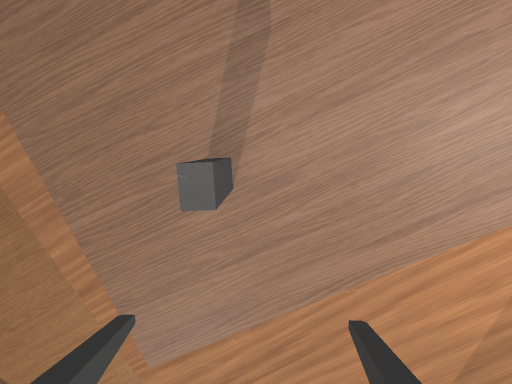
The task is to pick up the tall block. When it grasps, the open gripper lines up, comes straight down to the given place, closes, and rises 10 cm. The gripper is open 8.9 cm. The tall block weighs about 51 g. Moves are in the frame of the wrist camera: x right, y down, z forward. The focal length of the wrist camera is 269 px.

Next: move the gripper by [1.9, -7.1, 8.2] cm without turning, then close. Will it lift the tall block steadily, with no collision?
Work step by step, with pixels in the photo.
Open fingertips: [211, 168] and [335, 168]
Their height above the table: 5.3 cm
Way in: a finger hits the tall block at [192, 175].
Answer: No.

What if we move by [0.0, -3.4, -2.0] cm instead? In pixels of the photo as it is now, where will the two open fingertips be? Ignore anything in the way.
[109, 248] and [369, 252]

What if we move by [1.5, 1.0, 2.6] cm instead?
[187, 313] and [361, 318]
